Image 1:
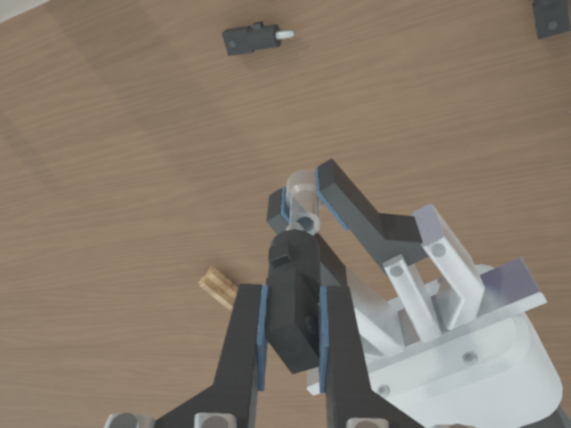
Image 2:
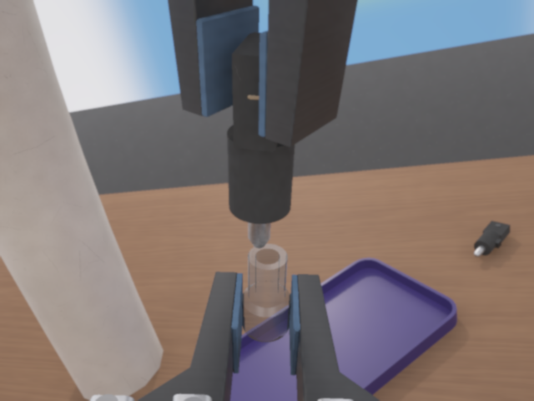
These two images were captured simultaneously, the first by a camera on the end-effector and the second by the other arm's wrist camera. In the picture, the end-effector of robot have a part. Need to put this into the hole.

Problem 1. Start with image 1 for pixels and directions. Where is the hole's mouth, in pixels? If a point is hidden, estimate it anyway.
(305, 224)

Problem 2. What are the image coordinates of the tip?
(294, 225)

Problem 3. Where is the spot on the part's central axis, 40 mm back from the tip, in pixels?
(293, 329)

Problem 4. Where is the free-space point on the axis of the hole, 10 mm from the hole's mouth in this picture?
(305, 245)

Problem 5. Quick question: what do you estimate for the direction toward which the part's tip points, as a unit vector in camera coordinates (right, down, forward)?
[0.03, -0.56, 0.83]

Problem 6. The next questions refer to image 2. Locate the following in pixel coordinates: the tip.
(259, 244)

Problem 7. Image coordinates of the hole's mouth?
(267, 256)

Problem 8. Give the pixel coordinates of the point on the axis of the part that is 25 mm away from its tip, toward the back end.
(261, 148)

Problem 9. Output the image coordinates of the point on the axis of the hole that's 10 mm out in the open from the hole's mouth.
(268, 221)

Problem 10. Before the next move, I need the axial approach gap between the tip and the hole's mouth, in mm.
2 mm

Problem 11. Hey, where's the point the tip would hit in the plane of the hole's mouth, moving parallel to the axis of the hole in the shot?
(259, 249)

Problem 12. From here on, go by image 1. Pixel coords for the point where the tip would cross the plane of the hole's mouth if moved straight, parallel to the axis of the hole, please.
(295, 222)

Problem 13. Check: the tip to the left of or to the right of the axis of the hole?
left

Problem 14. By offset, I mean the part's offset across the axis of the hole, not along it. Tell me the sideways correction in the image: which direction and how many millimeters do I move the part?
Right, 3 mm

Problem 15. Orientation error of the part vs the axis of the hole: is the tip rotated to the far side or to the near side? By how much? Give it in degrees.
0°

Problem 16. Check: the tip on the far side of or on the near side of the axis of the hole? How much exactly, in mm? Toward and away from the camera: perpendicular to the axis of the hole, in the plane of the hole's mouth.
near side, 1 mm

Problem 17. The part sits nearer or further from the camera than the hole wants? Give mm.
Nearer, 1 mm.
